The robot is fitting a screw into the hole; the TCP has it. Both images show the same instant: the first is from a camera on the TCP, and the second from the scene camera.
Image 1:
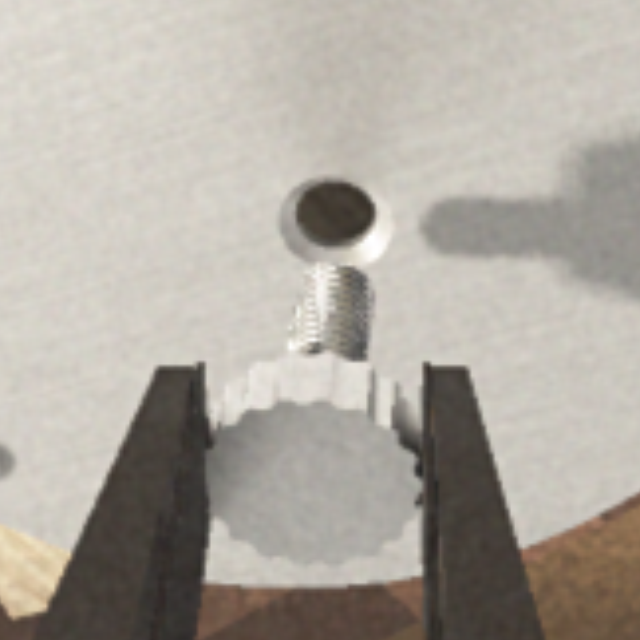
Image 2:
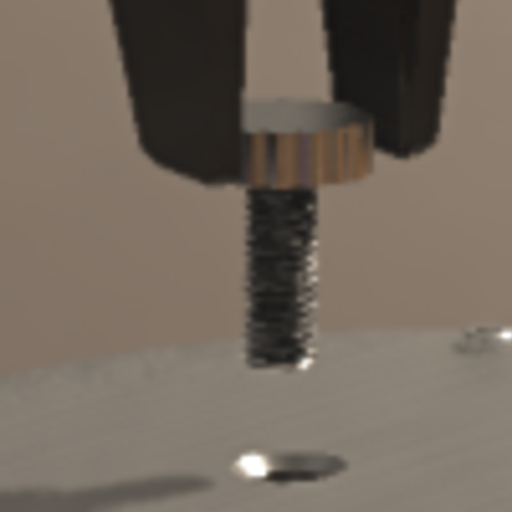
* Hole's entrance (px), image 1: (335, 223)
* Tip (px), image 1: (336, 291)
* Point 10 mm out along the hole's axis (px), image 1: (330, 280)
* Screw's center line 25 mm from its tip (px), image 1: (312, 470)
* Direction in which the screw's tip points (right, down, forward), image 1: [0.06, -0.47, 0.88]
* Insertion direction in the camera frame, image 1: [0.02, -0.47, 0.88]
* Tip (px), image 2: (279, 362)
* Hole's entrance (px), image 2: (289, 467)
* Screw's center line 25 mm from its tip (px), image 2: (282, 131)
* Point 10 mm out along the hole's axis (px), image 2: (287, 376)
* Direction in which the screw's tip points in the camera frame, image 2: [-0.03, 0.99, 0.16]
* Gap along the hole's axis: 12 mm
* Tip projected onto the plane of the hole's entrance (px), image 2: (282, 467)
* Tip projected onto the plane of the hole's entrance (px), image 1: (342, 225)

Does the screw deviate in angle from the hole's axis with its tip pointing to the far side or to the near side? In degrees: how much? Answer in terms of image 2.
Near side, 1°

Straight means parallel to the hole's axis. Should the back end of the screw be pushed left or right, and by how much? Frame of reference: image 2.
Left, 2°
